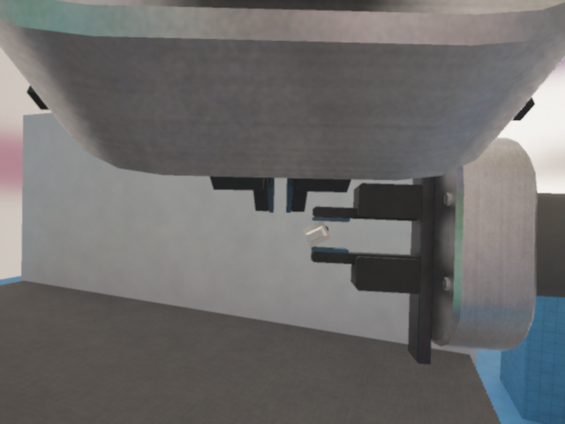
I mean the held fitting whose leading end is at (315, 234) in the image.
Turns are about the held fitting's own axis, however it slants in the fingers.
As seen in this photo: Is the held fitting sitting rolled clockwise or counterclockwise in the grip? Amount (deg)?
28° counterclockwise

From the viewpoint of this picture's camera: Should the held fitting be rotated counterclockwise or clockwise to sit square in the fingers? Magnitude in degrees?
28° clockwise
